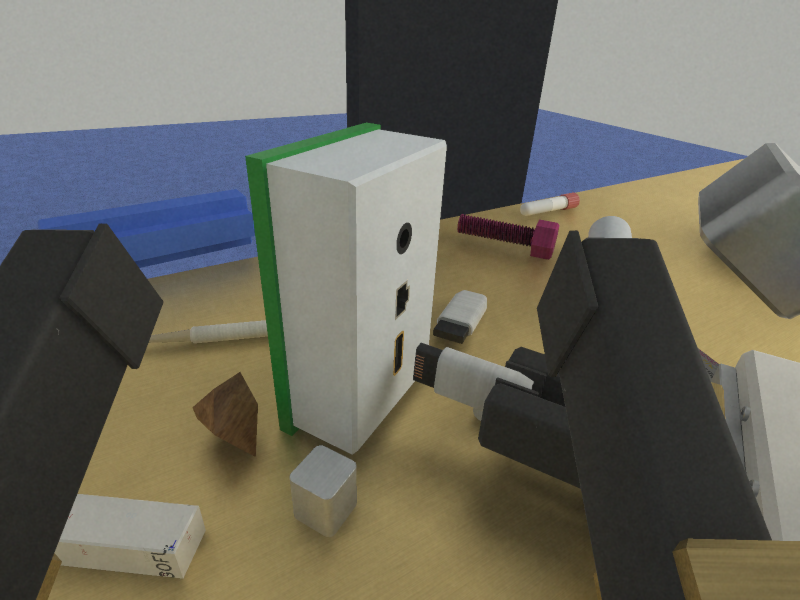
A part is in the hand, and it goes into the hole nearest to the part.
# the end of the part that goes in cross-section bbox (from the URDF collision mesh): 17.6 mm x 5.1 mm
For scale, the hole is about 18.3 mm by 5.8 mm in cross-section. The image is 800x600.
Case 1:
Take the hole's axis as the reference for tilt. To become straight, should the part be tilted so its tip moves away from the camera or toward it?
It should be tilted so its tip moves away from the camera.
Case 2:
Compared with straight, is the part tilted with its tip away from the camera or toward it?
It's tilted with its tip toward the camera.
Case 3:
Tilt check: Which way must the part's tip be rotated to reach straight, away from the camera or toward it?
The tip must be rotated 4° away from the camera.
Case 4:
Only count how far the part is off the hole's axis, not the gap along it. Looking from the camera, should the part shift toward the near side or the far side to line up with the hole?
Near side
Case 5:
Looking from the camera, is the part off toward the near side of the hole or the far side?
Far side
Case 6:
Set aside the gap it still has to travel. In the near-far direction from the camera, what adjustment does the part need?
Move it nearer the camera.
